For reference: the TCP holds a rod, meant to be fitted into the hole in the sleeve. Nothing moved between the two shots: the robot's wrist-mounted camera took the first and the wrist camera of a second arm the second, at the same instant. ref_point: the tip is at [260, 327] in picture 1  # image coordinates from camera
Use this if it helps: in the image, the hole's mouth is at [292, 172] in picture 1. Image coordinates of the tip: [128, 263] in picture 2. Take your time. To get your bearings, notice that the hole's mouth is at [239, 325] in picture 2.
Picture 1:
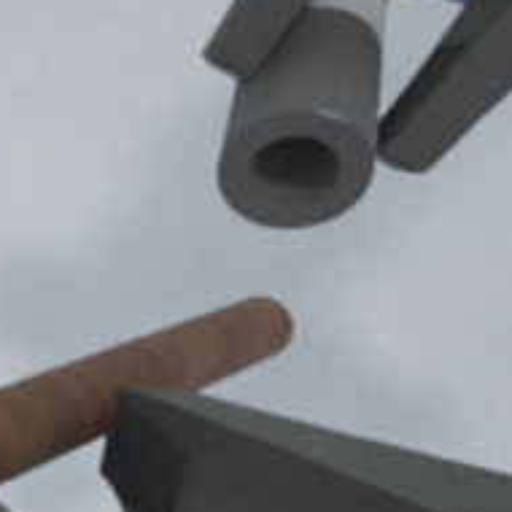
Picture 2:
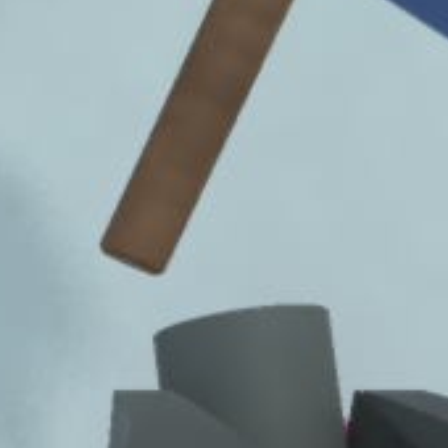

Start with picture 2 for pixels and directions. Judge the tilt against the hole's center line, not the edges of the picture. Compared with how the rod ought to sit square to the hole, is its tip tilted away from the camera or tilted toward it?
Away from the camera
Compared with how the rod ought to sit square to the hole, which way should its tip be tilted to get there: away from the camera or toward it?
Toward it
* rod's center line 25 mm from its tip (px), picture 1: [181, 359]
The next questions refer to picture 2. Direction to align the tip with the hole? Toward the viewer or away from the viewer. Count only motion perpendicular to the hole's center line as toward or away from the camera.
toward
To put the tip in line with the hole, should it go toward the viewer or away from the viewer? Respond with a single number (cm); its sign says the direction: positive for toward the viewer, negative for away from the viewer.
1.19
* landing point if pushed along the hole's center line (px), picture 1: [269, 273]
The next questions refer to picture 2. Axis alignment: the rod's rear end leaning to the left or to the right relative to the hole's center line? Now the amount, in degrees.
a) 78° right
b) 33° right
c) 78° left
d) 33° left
b
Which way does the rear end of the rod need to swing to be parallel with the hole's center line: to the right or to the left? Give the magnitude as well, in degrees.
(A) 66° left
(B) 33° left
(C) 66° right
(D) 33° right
B
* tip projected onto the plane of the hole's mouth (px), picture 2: [140, 359]
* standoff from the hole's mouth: 1.12 cm
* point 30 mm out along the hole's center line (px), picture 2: [203, 43]
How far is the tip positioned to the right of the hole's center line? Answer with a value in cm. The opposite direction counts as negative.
-1.07
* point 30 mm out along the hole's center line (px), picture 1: [269, 325]
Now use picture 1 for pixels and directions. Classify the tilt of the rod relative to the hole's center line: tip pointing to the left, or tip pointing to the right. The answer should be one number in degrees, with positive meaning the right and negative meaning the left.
17
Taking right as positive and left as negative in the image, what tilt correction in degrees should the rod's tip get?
-17°
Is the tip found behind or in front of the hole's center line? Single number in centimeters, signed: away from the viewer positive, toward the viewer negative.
1.60
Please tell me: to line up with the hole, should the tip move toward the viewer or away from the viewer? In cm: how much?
1.60 cm toward
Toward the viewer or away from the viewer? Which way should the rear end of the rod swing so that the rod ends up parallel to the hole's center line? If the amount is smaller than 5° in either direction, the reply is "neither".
away
